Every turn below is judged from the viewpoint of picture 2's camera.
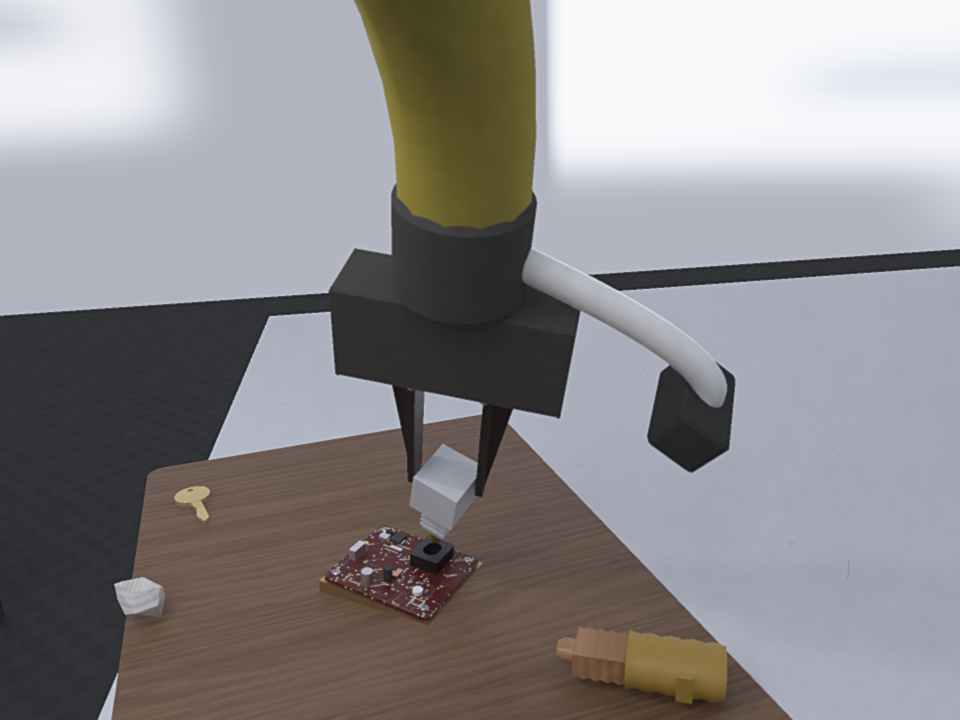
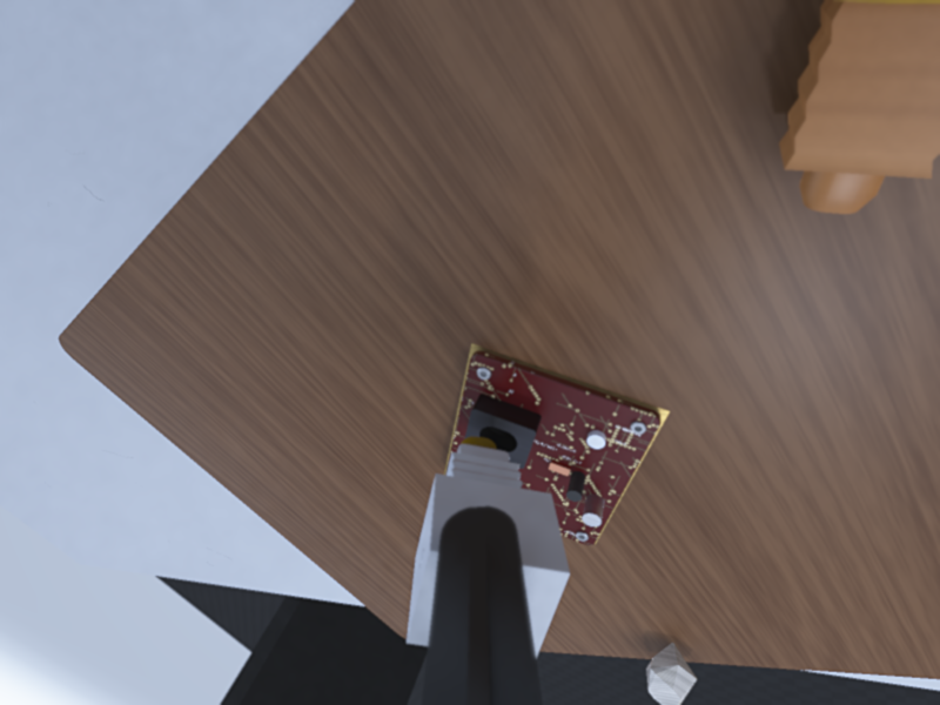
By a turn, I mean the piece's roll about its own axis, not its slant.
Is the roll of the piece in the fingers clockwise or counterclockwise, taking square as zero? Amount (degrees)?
Clockwise, 18°
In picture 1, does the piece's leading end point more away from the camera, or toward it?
Away
